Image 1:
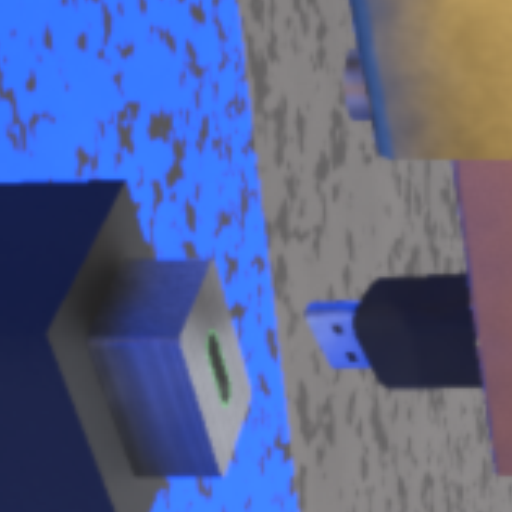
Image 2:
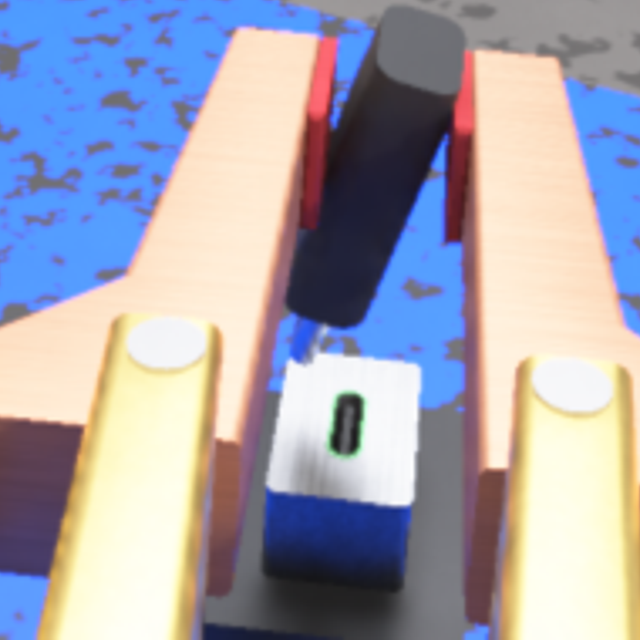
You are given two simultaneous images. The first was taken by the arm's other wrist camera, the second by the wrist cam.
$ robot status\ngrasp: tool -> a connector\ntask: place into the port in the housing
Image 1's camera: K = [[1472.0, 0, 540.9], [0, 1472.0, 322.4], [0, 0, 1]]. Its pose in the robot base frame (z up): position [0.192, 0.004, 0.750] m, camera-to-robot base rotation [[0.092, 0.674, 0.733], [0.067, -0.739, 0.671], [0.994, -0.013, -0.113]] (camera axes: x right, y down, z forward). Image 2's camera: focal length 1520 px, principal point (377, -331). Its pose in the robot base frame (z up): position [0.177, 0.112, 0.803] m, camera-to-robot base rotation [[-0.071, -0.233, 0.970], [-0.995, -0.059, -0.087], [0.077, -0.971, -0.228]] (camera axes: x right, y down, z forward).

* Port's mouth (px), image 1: (218, 368)
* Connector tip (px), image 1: (322, 335)
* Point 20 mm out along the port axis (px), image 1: (413, 366)
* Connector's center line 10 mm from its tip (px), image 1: (406, 333)
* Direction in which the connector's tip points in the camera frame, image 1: [-0.90, 0.03, 0.43]
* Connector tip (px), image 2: (305, 330)
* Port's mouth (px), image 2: (347, 423)
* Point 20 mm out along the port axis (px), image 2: (363, 237)
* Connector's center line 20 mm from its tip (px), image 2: (367, 180)
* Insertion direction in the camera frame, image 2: [-0.08, 0.97, 0.23]
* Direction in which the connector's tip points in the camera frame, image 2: [-0.29, 0.85, 0.44]
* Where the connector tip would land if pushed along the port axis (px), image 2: (298, 420)
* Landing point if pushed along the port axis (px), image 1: (229, 336)
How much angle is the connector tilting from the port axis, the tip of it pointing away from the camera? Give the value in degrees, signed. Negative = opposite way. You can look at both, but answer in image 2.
+14
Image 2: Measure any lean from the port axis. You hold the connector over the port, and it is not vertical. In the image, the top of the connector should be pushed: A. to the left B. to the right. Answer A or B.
A
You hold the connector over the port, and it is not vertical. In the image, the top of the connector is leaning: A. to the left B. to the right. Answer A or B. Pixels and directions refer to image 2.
B
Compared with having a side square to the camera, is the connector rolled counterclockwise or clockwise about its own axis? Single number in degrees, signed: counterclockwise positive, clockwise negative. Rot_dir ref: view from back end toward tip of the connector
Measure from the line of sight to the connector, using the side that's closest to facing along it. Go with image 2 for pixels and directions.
+11
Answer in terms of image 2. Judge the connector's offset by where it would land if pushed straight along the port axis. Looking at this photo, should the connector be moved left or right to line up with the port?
It should be moved right.
